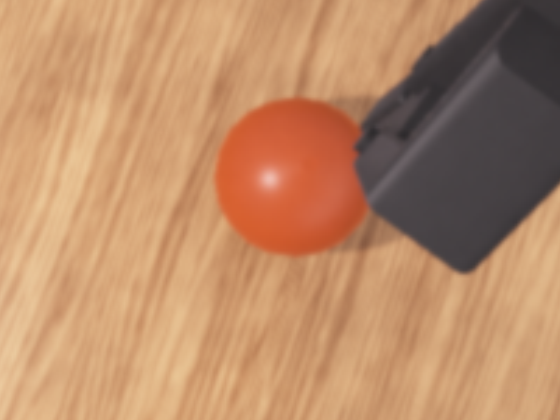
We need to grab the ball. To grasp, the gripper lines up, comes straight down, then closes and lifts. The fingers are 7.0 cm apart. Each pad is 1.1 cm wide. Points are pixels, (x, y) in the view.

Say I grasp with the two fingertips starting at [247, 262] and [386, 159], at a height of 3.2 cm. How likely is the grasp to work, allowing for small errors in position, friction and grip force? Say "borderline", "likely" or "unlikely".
borderline
